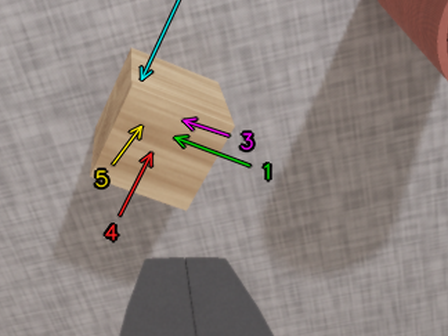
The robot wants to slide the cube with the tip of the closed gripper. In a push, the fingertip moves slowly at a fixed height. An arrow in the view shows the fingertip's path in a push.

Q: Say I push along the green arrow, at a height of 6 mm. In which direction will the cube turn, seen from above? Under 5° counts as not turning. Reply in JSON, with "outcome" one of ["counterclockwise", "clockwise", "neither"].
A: {"outcome": "clockwise"}
